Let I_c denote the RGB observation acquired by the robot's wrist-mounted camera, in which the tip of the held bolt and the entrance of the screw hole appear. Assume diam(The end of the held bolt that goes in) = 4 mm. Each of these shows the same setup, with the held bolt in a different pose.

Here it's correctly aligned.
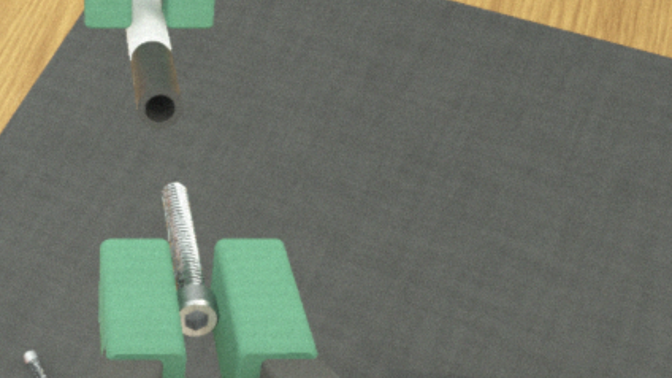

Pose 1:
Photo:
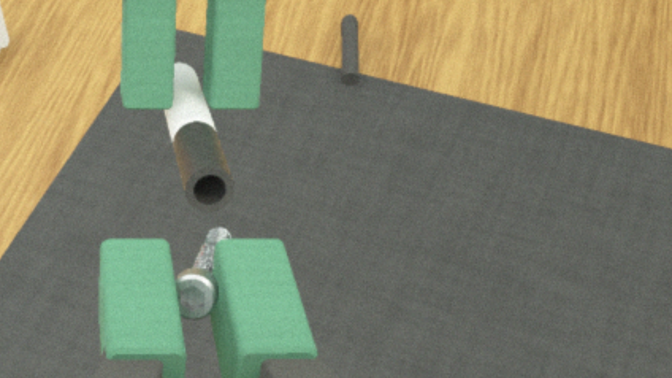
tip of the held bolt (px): (219, 238)
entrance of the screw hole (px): (209, 189)
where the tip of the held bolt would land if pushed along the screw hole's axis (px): (211, 210)

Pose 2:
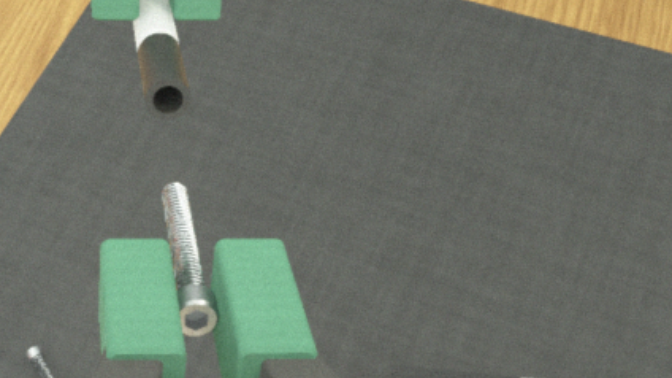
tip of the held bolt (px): (174, 192)
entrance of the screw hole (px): (168, 99)
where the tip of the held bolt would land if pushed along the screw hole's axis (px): (159, 106)
